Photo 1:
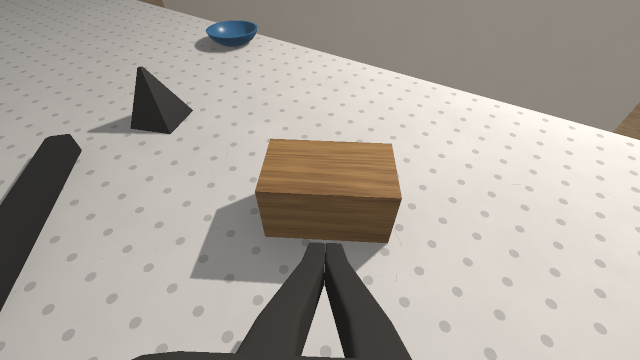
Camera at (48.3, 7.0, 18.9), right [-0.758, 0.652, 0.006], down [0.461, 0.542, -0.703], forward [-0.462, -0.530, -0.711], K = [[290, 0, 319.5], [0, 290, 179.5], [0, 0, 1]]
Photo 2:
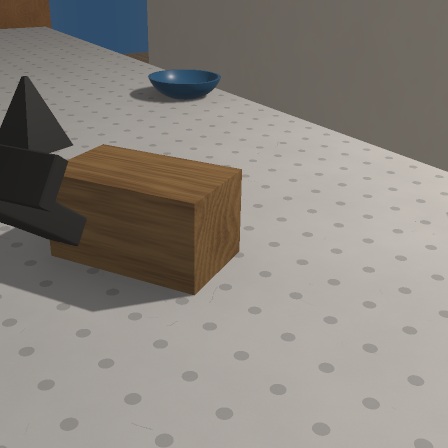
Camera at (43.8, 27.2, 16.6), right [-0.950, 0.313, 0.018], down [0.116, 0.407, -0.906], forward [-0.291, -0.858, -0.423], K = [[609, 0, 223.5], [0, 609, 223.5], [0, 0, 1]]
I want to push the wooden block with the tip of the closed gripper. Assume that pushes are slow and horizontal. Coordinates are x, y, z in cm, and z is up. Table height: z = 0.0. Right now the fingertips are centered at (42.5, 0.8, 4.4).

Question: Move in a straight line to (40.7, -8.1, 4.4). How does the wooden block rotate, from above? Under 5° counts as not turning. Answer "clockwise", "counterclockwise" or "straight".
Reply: clockwise

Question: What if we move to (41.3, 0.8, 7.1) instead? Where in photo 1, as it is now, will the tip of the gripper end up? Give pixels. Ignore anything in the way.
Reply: (343, 213)

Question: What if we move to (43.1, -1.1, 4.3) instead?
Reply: (294, 239)

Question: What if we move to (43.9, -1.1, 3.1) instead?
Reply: (286, 257)
